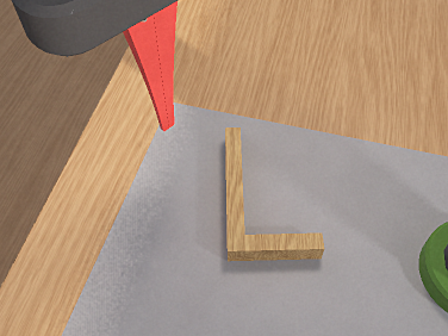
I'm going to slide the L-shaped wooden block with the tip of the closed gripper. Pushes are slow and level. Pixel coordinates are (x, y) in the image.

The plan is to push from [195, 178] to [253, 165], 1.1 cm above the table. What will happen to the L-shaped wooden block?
It slides, and turns clockwise by about 20° (seen from above).
